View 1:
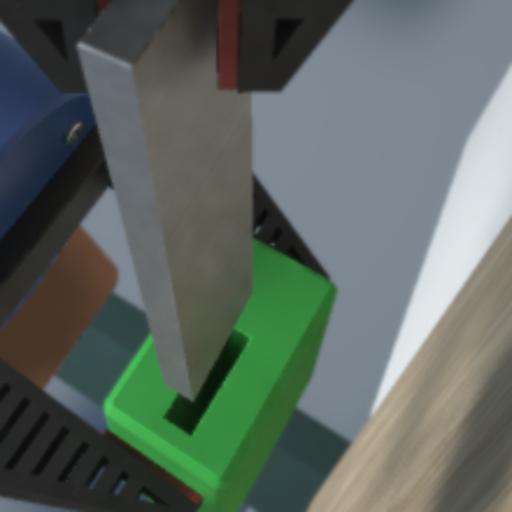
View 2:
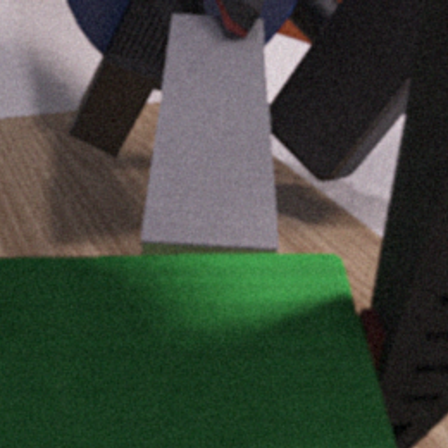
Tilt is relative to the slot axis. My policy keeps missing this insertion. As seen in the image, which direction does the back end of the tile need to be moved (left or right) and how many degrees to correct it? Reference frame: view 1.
Right, 3.1 degrees

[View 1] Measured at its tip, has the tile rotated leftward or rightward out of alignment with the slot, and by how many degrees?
Rightward, 3.1°

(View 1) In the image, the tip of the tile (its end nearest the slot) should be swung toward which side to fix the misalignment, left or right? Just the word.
left

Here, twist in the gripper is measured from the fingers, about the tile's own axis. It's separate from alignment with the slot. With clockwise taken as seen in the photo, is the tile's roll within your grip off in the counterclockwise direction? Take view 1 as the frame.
No

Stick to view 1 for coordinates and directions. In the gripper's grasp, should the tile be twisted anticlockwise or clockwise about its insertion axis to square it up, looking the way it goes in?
Anticlockwise

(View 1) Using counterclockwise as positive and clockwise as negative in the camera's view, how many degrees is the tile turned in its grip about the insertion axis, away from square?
-29.7°

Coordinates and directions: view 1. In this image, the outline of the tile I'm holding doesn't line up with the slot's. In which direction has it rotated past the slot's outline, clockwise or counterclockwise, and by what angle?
Counterclockwise, 2.4°.

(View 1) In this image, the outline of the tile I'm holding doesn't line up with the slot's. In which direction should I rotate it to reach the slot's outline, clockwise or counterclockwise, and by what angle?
Clockwise, 2.4°.

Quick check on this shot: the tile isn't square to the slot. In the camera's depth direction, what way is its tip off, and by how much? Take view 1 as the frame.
Away from the camera, 2.0°

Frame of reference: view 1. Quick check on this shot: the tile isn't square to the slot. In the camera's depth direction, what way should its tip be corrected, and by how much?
Toward the camera, 2.0°
